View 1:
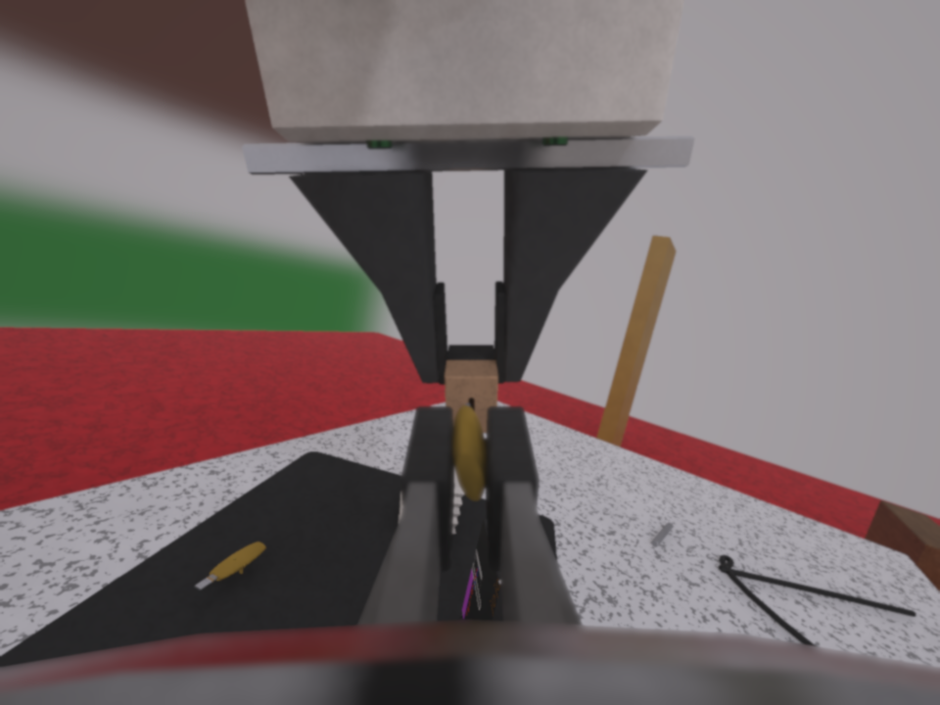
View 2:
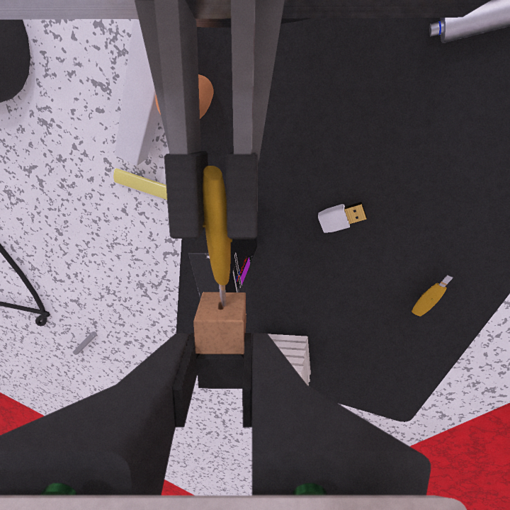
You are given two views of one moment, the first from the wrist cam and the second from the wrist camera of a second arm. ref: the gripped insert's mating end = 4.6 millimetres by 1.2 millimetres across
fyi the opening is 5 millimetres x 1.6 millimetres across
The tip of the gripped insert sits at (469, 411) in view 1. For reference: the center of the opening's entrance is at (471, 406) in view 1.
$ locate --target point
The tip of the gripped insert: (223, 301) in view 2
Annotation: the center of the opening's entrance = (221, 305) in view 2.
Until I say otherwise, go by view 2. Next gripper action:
Swing the gripped insert's rear end 16 deg farther from the camera, pivoting on its leading end. Roll it 16 deg clockwise, as seen from its rear end. Shift the gripped insert 0.6 mm left and 1.0 mm closer to the camera. Then push it straight in.

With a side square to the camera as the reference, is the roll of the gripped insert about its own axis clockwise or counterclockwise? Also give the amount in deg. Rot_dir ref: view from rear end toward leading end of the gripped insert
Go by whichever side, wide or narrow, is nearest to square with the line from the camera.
Hard to tell from this view: probably between 4 deg counterclockwise and 34 deg counterclockwise. I'd look again from closer, or from another side.

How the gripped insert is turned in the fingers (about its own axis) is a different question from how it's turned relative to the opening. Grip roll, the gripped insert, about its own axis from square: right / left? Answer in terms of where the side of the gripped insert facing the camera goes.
right
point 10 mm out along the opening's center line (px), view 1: (471, 427)
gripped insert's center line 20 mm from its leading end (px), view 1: (469, 435)
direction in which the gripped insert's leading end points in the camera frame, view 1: [0.00, -0.11, 0.99]
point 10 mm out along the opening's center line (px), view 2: (220, 273)
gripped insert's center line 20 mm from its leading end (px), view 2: (218, 246)
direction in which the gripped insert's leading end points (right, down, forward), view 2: [0.01, 0.79, 0.62]
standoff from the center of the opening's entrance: 0.7 mm
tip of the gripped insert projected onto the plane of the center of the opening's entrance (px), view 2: (223, 303)
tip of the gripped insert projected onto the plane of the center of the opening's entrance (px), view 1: (469, 409)
